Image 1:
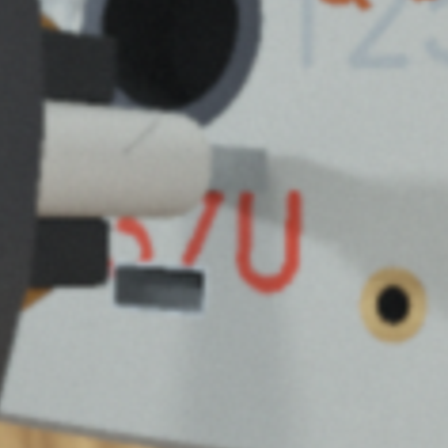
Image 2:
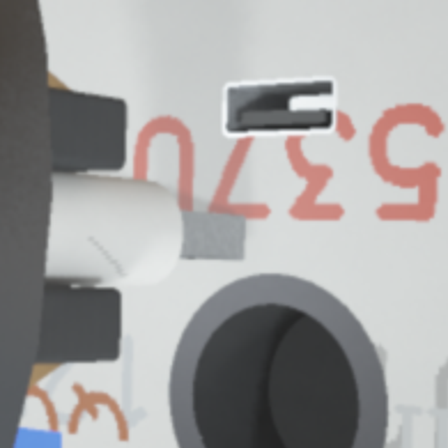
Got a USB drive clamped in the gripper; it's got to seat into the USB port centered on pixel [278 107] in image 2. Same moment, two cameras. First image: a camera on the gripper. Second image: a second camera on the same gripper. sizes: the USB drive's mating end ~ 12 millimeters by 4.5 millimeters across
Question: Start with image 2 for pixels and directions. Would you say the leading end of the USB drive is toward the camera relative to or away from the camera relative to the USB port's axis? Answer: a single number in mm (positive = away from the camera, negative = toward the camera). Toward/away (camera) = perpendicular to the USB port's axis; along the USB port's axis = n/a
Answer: 7
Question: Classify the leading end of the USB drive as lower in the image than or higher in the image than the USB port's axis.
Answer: lower
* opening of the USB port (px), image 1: (158, 288)
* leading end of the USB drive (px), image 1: (220, 169)
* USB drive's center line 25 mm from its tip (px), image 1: (67, 161)
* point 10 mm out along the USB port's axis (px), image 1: (101, 290)
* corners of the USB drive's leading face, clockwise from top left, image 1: (175, 148), (269, 148), (267, 192), (173, 190)
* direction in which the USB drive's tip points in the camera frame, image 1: [0.69, 0.07, 0.72]
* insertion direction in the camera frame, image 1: [0.69, 0.08, 0.72]
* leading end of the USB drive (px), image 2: (196, 237)
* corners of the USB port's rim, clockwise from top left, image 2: (226, 86), (333, 79), (332, 129), (225, 133)
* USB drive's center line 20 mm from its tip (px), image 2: (69, 229)
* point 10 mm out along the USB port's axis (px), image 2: (219, 97)
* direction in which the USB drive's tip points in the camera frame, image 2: [0.69, 0.07, 0.72]
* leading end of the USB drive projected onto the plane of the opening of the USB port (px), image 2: (204, 237)
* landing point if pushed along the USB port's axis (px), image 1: (227, 170)
